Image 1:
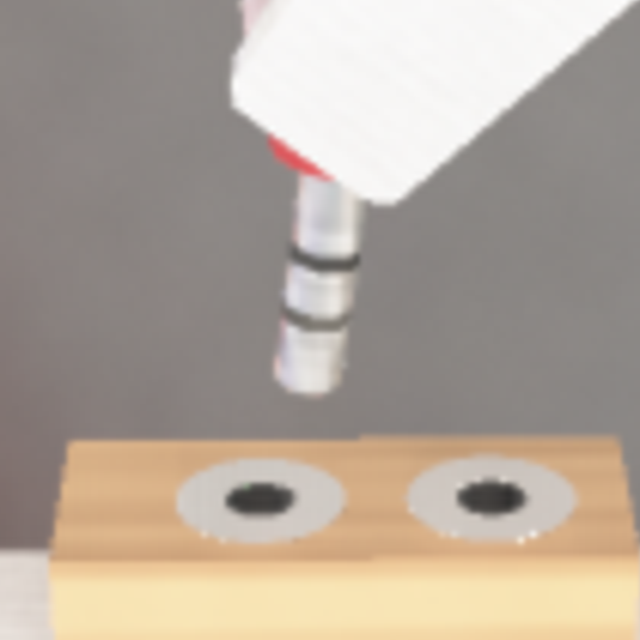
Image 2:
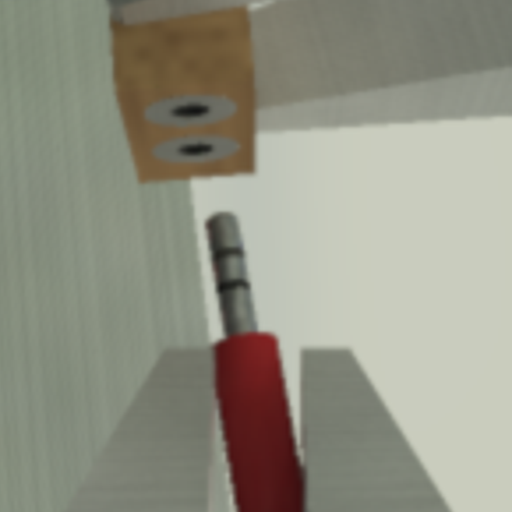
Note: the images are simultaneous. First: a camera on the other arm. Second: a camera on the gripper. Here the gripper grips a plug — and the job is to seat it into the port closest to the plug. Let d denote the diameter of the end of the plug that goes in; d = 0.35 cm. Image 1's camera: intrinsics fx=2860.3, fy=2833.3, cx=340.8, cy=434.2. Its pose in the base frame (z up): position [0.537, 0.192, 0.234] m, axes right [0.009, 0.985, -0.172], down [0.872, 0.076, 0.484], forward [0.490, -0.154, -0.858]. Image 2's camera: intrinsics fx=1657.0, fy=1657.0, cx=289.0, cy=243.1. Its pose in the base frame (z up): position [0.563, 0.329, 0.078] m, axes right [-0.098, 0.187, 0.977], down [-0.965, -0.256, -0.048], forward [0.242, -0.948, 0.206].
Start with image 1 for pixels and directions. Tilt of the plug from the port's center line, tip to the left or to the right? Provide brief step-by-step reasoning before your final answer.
Tip at (306, 383)
10 mm back along its center line: (329, 217)
If it were straight, that would be at (303, 208)
The difference has a component of 25.7 px to the right
At about 19.94 px/mm, that's 25.7 / 19.94 = 1.3 mm
Its back end leans asin(1.3 / 10) = 7° that way, so its tip points to the left
So: left
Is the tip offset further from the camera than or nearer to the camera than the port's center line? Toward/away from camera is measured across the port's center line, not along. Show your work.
Image 1: tip at (306, 383), port at (260, 500)
Image 2: tip at (220, 216), port at (195, 149)
Let g be the gap along the axis, d the offset away from image 1's camera, and s the offset to the right in image 1
s ≈ 2.6 mm
In image 1 it looks 6.1 mm out along the axis: 0.87 g + 0.5 d = 6.1
In image 2 it looks 2.0 mm across the axis (right is positive): -1.0 d - 0.04 s = 2.0
Solving: g = 8.2 mm, d = -2.1 mm
So: nearer
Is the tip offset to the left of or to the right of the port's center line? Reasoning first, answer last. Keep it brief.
Tip at (306, 383), port at (260, 500)
Gap along the axis ≈ 8.2 mm
Pushed straight in, it lands at (308, 518)
Its miss has a component of 47.8 px to the right
Scale that way ≈ 18.64 px/mm
Offset = 47.8 / 18.64 = 2.6 mm
So: right
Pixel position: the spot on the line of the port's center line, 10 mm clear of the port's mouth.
(256, 336)
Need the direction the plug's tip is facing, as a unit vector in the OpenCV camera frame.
[-0.12, 0.83, 0.55]
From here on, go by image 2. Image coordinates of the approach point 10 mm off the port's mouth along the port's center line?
(203, 240)
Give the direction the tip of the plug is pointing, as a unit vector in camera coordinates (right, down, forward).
[-0.17, -0.91, 0.37]
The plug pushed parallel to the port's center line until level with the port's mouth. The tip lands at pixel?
(214, 139)
